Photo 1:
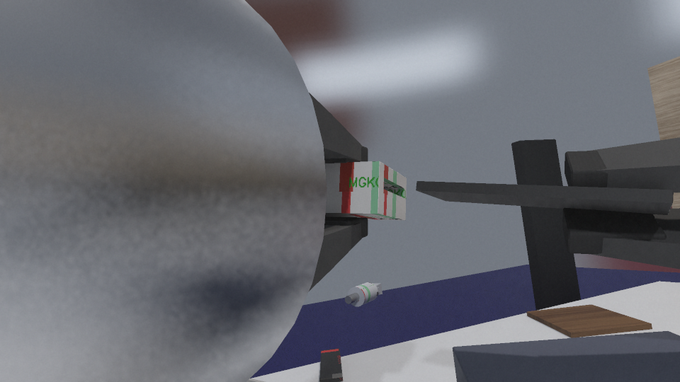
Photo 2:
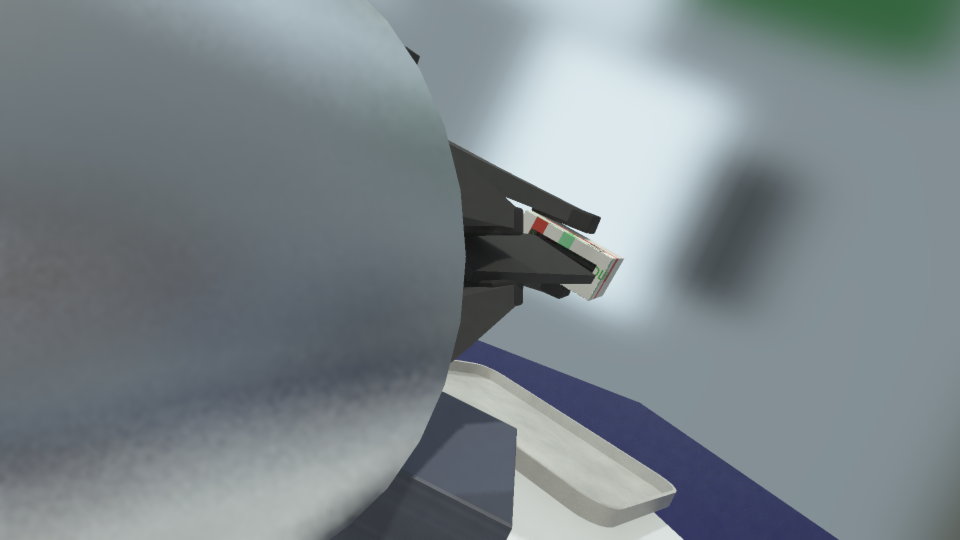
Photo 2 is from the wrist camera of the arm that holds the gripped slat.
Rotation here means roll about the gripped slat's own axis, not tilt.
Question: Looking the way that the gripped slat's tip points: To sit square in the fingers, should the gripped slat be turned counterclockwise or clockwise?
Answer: Counterclockwise

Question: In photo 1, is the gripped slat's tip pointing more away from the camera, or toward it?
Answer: Away
